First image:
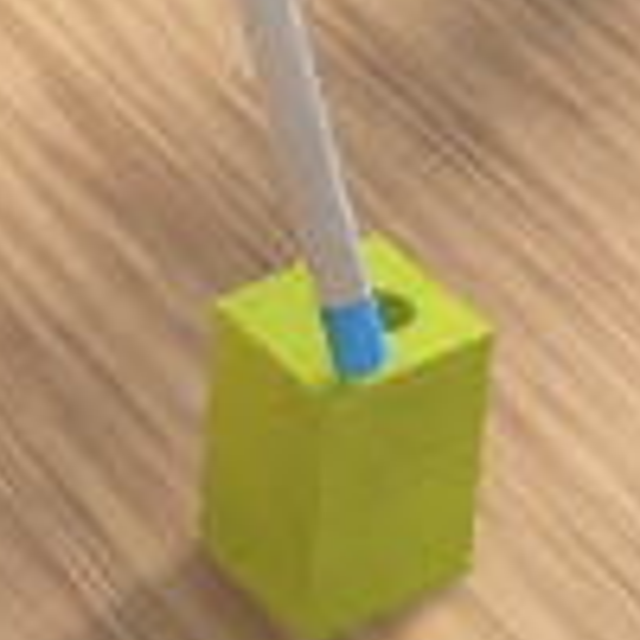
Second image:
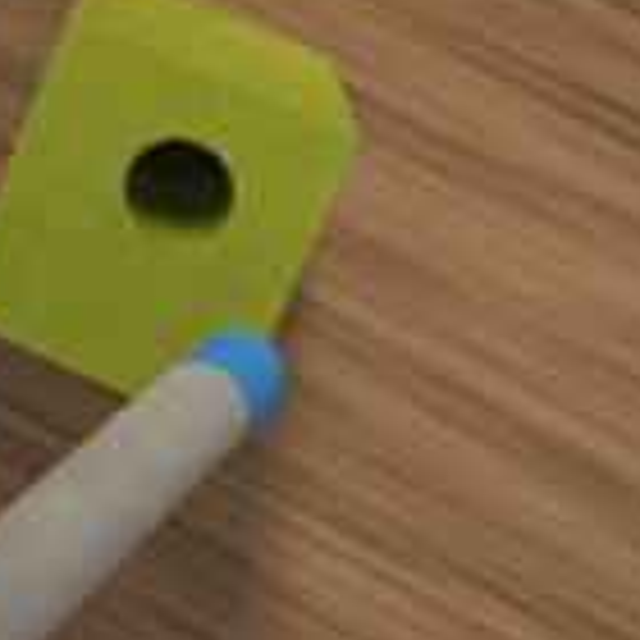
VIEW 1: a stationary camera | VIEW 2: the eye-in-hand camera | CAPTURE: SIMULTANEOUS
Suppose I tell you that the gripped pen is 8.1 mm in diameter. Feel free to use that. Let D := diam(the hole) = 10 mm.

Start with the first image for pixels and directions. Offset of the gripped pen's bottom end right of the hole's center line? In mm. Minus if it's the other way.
-2.0

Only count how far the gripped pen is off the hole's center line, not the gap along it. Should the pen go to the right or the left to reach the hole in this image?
The right

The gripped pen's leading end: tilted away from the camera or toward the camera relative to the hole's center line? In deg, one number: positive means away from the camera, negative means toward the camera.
-6

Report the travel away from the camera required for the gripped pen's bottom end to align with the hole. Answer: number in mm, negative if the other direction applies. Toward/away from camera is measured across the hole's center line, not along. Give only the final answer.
16.4

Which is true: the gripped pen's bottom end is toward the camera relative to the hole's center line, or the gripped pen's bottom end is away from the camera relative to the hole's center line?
toward
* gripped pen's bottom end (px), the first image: [362, 365]
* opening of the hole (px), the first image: [380, 310]
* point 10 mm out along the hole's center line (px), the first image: [385, 257]
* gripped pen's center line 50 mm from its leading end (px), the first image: [282, 66]
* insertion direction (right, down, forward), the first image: [0.01, 0.87, 0.50]
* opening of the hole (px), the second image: [178, 191]
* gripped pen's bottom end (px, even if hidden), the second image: [242, 369]
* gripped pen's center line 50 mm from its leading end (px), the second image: [38, 558]
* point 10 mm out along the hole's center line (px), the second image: [178, 214]
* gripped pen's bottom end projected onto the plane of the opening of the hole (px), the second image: [242, 361]
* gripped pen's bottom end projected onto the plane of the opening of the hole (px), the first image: [361, 380]

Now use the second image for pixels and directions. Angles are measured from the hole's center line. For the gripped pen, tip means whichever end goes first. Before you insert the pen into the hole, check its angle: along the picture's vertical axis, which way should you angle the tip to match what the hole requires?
Down

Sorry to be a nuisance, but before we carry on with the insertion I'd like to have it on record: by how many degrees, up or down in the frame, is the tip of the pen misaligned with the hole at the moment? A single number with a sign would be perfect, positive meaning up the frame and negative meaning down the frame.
+2°
